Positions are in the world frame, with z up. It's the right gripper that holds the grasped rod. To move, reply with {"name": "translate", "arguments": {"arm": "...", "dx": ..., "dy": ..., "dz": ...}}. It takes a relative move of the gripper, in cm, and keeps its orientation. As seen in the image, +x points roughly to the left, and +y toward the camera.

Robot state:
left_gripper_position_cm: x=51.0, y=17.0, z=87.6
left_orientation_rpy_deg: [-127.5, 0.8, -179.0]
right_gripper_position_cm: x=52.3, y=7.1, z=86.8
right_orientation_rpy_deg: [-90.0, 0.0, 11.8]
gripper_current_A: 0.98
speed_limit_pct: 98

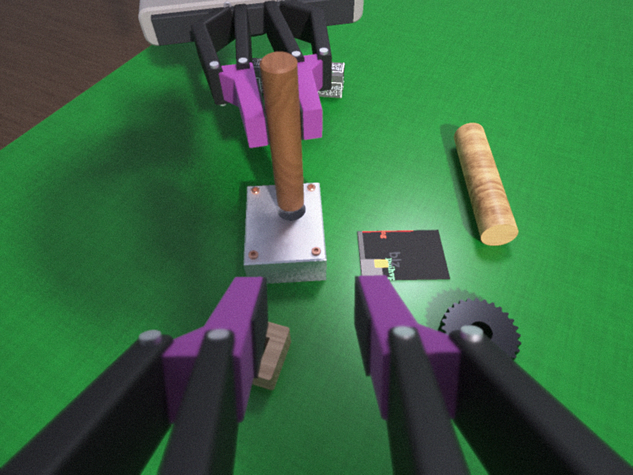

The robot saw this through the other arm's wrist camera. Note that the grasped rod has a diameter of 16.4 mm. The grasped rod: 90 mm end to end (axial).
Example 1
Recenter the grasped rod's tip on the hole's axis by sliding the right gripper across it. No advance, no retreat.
{"name": "translate", "arguments": {"arm": "right", "dx": 0.0, "dy": 0.0, "dz": 0.0}}
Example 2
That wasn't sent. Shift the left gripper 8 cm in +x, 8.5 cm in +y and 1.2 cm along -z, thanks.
{"name": "translate", "arguments": {"arm": "left", "dx": 8.0, "dy": 8.5, "dz": -1.2}}
